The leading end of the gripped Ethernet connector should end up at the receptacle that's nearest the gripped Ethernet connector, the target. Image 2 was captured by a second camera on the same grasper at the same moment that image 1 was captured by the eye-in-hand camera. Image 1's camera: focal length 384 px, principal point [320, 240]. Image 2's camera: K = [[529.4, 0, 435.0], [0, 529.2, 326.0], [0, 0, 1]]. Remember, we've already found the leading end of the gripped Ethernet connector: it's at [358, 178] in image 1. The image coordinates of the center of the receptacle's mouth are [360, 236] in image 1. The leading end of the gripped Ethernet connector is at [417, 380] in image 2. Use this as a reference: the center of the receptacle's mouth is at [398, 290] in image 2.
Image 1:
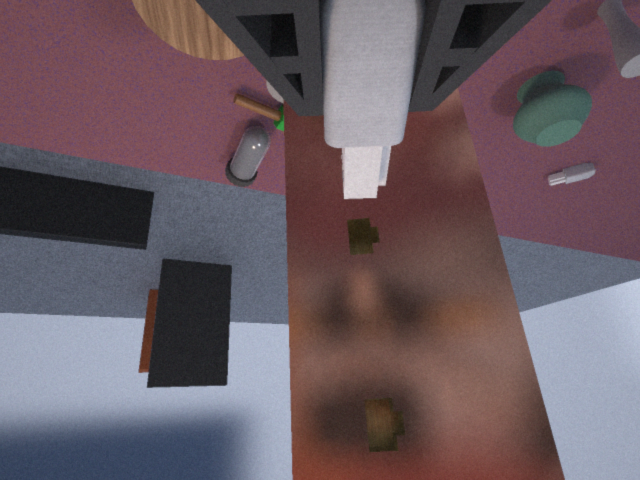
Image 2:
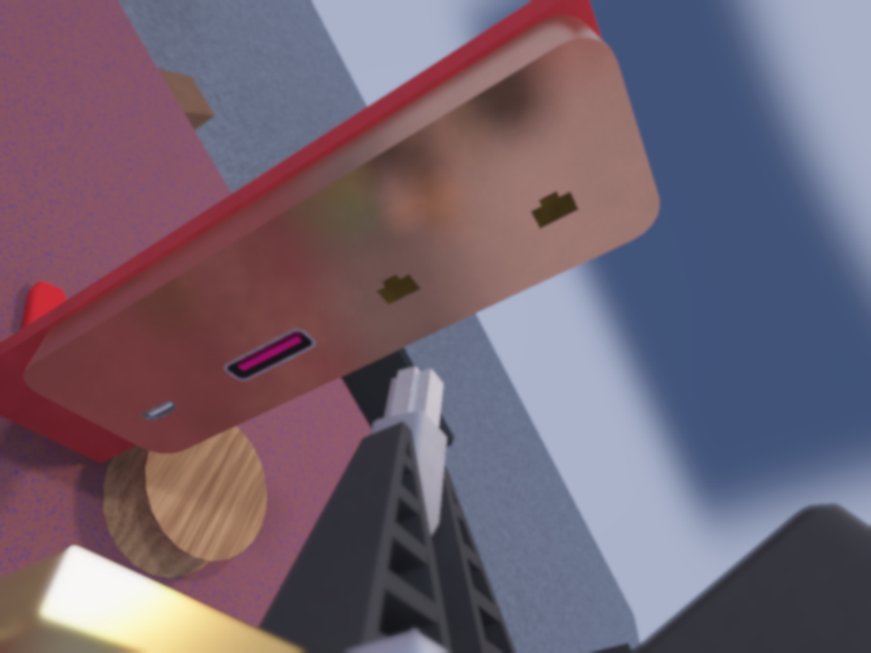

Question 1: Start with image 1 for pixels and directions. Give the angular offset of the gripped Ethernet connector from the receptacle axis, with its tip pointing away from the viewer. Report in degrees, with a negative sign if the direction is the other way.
-10

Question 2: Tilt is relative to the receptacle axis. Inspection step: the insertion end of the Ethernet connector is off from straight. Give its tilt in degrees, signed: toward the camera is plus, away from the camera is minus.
10°

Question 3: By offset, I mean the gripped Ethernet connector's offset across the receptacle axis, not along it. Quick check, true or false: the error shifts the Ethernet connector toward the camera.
True

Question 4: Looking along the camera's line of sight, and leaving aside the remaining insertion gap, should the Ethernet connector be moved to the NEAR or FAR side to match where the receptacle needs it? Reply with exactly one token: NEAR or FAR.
FAR

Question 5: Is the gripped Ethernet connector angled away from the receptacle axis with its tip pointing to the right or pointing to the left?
left

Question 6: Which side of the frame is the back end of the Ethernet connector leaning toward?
Right
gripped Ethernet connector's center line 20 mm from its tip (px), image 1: [363, 97]
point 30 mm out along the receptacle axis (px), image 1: [358, 184]
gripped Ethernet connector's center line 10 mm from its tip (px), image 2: [412, 412]
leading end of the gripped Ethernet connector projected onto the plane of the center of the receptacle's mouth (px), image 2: [409, 285]
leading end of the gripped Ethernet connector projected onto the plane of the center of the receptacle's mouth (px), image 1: [360, 247]
